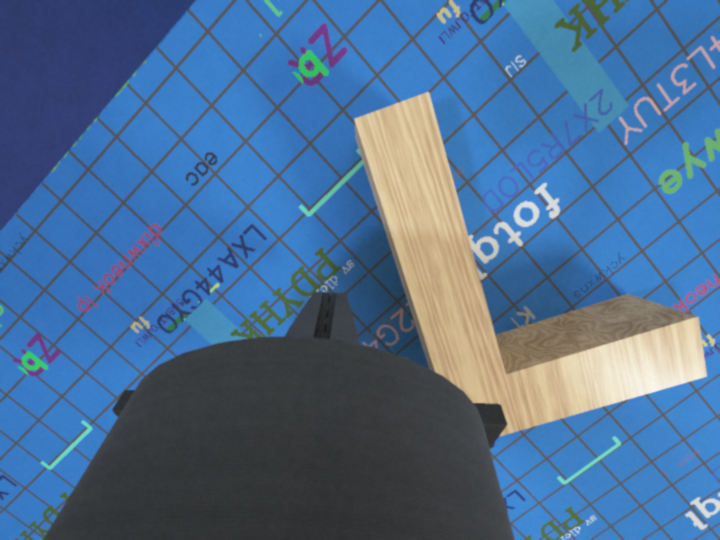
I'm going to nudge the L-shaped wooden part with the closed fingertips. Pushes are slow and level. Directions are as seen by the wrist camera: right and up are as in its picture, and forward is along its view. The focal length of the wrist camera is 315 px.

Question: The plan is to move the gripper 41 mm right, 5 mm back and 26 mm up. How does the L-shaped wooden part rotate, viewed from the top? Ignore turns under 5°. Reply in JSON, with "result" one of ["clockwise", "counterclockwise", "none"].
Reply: {"result": "clockwise"}
